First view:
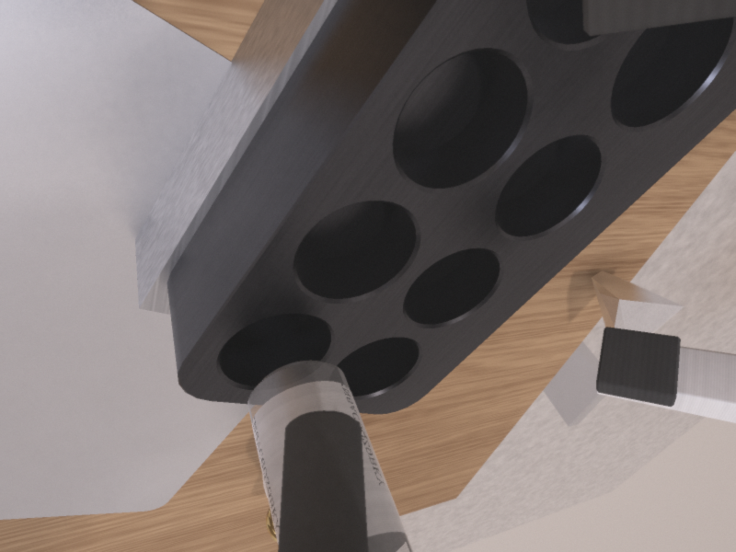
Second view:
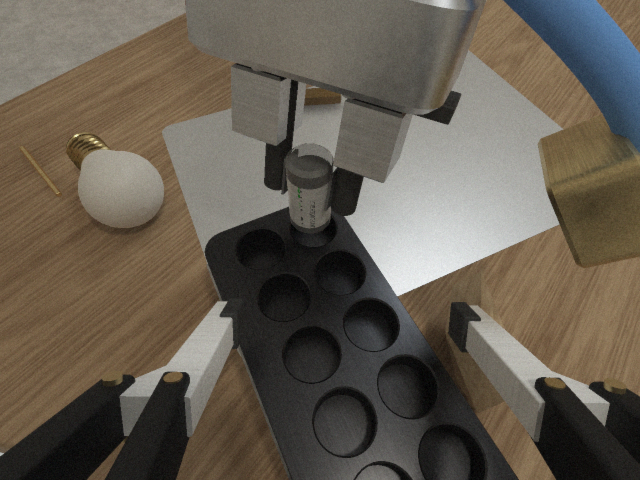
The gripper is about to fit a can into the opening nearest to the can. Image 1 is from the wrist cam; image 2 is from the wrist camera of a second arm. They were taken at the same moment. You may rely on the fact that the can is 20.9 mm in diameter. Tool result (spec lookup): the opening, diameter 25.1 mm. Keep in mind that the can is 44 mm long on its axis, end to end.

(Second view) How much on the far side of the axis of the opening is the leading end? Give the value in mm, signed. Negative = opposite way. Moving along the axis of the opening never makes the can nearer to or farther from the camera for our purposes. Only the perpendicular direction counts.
-1.0
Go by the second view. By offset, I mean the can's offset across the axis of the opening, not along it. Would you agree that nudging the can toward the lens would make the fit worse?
Yes
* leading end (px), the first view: (295, 385)
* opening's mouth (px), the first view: (278, 354)
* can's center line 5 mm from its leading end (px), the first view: (301, 405)
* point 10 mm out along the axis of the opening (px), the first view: (289, 391)
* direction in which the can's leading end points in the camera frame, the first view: [-0.35, -0.68, 0.65]
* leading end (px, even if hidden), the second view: (310, 219)
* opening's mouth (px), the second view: (313, 226)
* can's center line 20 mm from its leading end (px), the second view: (310, 194)
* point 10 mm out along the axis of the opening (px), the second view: (313, 215)
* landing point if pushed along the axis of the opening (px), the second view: (310, 228)
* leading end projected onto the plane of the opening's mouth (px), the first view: (286, 354)
